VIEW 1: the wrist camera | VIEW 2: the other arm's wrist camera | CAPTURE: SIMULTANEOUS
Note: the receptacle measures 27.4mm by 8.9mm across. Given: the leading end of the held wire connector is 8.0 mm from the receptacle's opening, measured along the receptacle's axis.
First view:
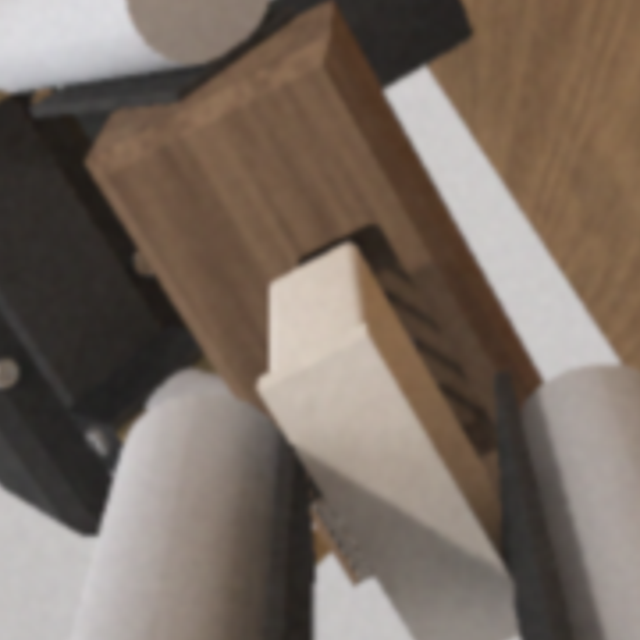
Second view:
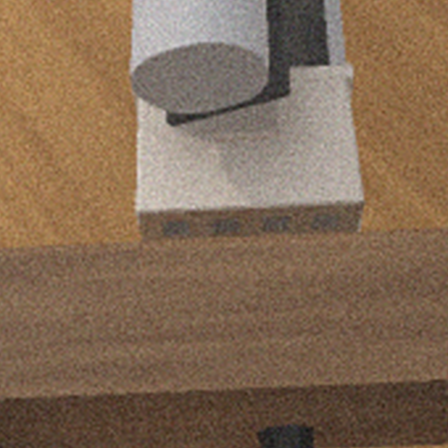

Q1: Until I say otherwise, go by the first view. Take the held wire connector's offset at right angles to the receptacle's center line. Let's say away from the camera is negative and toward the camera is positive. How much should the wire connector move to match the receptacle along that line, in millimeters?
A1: -1.8 mm

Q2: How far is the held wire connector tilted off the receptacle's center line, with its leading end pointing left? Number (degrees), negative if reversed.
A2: 4

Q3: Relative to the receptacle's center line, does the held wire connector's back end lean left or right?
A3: Right

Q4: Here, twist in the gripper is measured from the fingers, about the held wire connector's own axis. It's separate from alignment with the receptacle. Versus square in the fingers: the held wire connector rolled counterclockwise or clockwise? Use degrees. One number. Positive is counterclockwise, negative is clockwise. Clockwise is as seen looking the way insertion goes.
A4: 24

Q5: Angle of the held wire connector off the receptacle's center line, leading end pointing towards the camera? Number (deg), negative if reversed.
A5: -2

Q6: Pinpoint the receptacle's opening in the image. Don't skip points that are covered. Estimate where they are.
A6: [402, 355]

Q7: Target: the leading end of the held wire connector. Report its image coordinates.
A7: [381, 382]

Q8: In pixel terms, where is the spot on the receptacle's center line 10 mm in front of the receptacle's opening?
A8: [406, 411]

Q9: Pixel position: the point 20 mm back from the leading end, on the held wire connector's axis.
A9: [403, 510]

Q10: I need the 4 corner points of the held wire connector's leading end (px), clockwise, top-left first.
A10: [267, 283], [352, 239], [489, 476], [408, 517]

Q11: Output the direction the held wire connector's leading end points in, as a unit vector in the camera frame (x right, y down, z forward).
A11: [-0.06, -0.25, 0.97]

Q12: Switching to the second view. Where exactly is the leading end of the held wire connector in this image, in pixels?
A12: [250, 225]

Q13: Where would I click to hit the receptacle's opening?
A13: [275, 290]

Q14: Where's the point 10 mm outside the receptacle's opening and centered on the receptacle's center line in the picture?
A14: [270, 213]

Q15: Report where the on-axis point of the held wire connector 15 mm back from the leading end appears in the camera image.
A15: [244, 123]

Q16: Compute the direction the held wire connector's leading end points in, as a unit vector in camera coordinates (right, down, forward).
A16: [0.03, 0.79, -0.61]

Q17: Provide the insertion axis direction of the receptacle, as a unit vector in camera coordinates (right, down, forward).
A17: [0.03, 0.83, -0.55]

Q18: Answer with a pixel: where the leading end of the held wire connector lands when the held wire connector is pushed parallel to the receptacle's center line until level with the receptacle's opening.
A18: [254, 288]

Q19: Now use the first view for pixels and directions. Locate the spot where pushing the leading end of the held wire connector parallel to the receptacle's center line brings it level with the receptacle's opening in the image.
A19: [379, 339]

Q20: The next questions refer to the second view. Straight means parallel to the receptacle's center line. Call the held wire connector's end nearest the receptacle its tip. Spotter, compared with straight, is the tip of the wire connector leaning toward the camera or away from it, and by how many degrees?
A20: Toward the camera, 4°

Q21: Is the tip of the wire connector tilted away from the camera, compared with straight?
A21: No
